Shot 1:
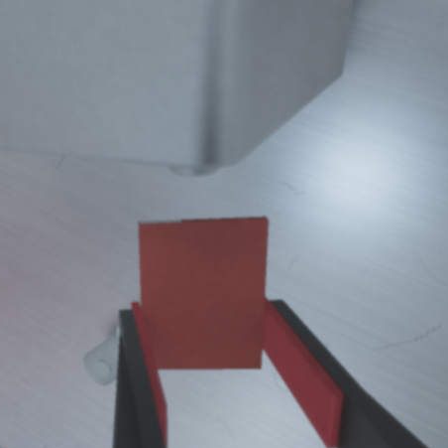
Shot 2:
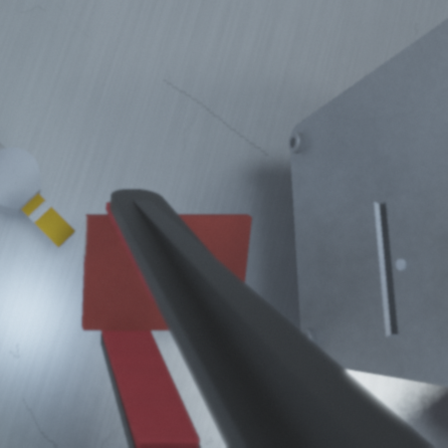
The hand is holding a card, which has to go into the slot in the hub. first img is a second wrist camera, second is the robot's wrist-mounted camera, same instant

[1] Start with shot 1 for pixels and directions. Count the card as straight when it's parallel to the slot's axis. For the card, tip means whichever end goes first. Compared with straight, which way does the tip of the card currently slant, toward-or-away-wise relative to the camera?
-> Away from the camera
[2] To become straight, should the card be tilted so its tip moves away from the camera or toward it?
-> It should be tilted so its tip moves toward the camera.
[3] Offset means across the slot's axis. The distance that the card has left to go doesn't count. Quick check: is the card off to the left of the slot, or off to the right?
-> It's off to the right.
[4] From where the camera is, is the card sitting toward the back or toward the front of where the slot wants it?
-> back
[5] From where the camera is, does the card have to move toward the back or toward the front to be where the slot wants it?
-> front
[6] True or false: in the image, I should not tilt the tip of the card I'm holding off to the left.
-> True
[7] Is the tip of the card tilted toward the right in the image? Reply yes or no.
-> no
